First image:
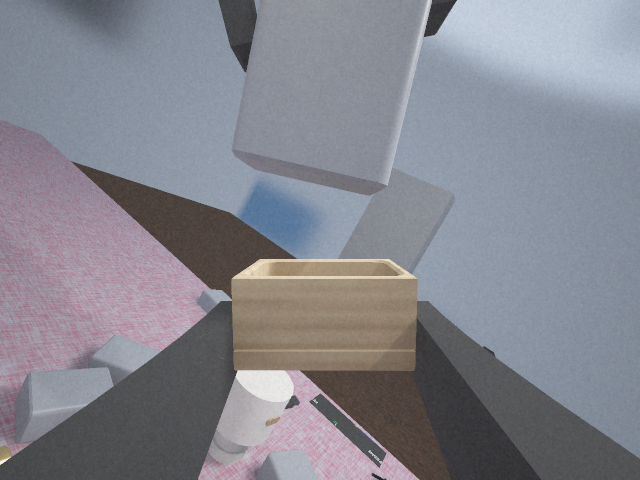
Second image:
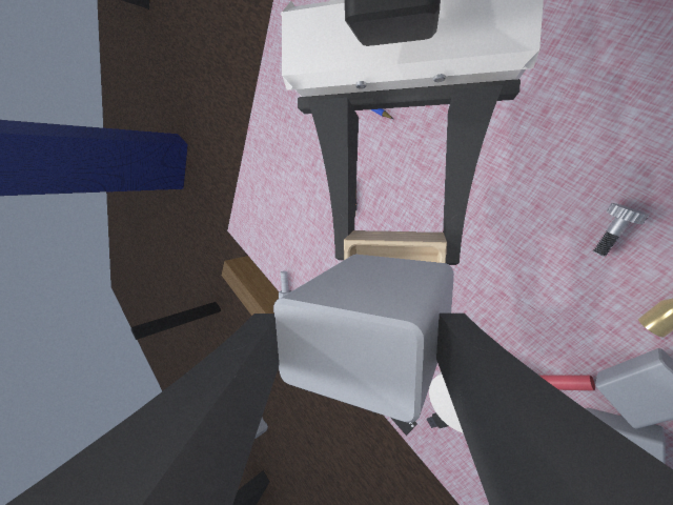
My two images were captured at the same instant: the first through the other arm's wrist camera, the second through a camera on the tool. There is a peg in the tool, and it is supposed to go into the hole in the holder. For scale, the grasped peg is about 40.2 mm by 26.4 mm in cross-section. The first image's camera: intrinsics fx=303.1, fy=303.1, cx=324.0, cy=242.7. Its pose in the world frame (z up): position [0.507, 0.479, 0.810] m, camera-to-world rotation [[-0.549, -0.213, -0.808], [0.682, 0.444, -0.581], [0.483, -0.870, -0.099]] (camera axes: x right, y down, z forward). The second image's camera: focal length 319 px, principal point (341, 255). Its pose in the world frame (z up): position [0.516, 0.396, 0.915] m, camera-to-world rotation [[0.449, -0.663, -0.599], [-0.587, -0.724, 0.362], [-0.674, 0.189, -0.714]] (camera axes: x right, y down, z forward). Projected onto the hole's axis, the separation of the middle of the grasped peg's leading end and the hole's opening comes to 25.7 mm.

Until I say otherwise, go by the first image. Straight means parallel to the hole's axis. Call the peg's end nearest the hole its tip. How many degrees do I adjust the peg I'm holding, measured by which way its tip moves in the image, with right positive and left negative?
13°
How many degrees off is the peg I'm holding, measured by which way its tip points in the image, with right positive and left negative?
-13°
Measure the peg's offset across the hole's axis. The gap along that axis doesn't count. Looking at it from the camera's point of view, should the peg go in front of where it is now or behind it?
behind
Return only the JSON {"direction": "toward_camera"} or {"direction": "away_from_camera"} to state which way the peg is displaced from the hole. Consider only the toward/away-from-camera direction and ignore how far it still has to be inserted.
{"direction": "toward_camera"}
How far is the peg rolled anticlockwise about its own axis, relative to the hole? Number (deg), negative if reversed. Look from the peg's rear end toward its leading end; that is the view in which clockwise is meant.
0
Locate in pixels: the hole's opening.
(324, 266)
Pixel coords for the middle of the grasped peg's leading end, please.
(310, 178)
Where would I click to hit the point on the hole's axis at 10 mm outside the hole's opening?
(324, 233)
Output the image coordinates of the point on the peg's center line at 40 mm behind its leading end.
(342, 33)
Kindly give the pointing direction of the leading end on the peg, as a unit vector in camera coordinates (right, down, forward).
[-0.22, 0.97, 0.09]
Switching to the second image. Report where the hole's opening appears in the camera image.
(392, 275)
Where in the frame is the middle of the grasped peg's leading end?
(397, 290)
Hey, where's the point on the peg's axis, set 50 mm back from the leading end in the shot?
(339, 359)
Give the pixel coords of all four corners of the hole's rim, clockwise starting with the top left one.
(349, 245), (440, 247), (437, 305), (349, 299)
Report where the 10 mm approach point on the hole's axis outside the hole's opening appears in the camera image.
(390, 282)
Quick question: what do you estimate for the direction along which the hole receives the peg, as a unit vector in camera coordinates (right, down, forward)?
[0.23, -0.26, 0.94]
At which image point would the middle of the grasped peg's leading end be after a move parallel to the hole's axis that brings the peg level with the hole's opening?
(401, 270)
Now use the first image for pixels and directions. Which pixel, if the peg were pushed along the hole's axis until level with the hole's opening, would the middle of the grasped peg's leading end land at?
(311, 268)
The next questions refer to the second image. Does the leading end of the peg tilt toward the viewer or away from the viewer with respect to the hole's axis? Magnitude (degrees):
toward, 3°
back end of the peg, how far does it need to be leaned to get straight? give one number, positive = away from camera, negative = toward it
-3°
